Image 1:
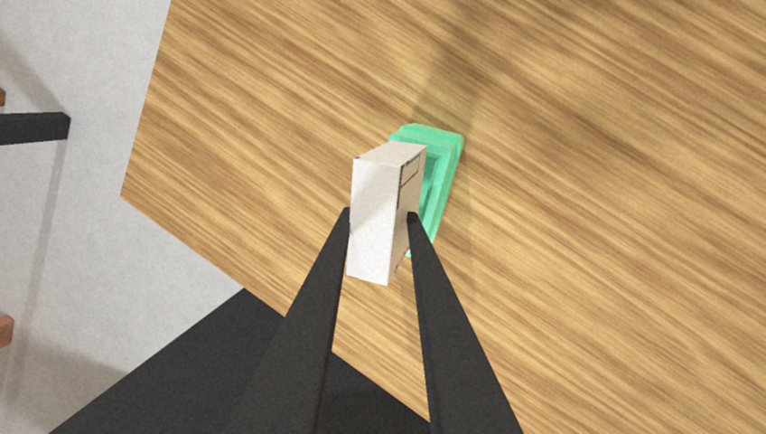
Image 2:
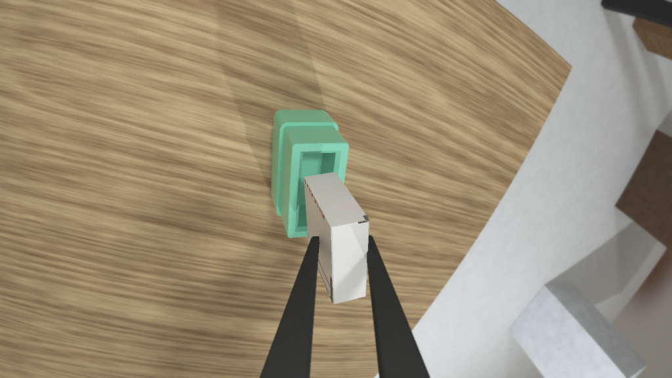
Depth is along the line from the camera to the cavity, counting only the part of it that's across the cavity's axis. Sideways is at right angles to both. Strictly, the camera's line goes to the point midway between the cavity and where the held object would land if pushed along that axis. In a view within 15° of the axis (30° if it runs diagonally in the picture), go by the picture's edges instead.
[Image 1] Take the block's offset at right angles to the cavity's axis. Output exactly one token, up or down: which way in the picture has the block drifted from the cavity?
up

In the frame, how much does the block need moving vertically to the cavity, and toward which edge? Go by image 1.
6.0 mm, toward the bottom edge

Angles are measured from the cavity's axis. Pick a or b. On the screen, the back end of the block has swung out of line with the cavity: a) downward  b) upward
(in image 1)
a

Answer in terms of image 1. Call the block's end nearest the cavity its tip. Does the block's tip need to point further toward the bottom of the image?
Yes

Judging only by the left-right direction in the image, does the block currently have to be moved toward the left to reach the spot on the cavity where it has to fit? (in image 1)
Yes

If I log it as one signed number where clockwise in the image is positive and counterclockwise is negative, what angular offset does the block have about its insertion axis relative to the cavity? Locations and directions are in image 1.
-7°
